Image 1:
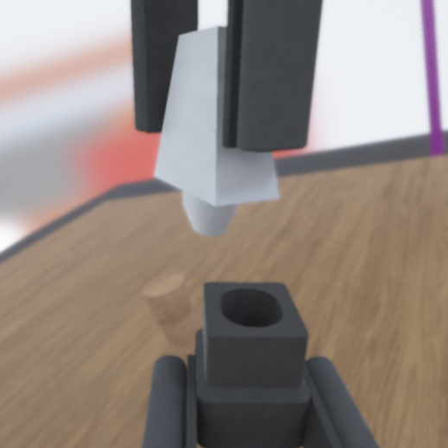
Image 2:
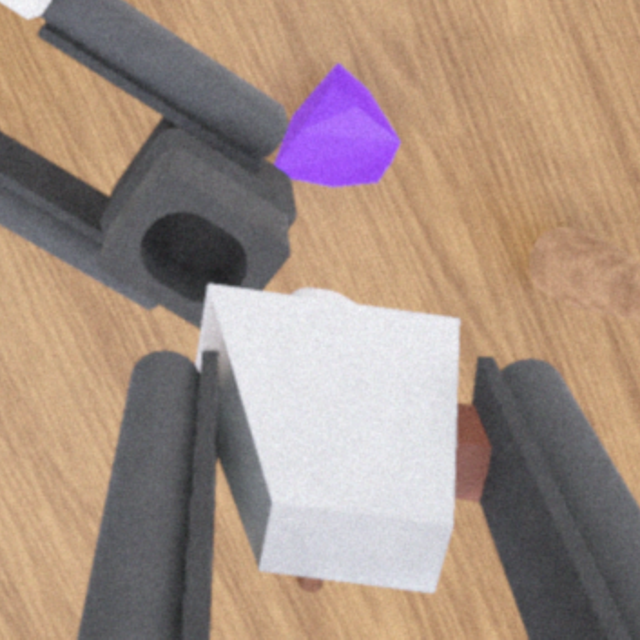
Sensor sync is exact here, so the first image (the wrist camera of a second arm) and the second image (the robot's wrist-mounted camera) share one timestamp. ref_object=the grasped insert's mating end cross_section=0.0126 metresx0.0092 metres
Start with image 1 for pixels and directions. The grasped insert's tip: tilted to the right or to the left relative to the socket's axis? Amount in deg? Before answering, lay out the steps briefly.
Tip at (208, 230)
30 mm back along its center line: (213, 66)
If it were straight, that would be at (213, 66)
The difference has a component of 0.0 px to the right
At about 5.71 px/mm, that's 0.0 / 5.71 = 0.0 mm
Its back end leans asin(0.0 / 30) = 0° that way
So: 0°
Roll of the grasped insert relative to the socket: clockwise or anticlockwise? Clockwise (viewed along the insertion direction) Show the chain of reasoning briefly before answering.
Across its tip, its midline runs from (196, 231) to (220, 228)
Matched to the socket, that would run from (195, 229) to (222, 230)
So it's rolled about 26° anticlockwise
So: anticlockwise
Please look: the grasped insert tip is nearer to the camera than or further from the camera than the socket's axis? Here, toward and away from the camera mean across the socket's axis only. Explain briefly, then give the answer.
Image 1: tip at (208, 230), socket at (250, 306)
Image 2: tip at (316, 309), socket at (194, 258)
Let g be the gap along the axis, d the offset away from image 1's camera, and s the offset to the right in image 1
s ≈ -8.6 mm
In image 1 it looks 14.4 mm out along the axis: 0.88 g + 0.48 d + 0.03 s = 14.4
In image 2 it looks 14.9 mm across the axis (right is positive): 0.83 d - 0.56 s = 14.9
Solving: g = 10.0 mm, d = 12.1 mm
So: further
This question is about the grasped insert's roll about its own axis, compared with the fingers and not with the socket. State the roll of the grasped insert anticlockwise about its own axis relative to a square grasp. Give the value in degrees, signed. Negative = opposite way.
-7
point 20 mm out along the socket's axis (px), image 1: (258, 197)
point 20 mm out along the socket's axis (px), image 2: (184, 346)
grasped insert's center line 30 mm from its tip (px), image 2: (346, 497)
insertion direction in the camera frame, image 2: [0.01, -0.31, 0.95]
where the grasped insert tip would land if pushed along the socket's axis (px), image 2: (309, 268)
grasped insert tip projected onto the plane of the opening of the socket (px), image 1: (207, 275)
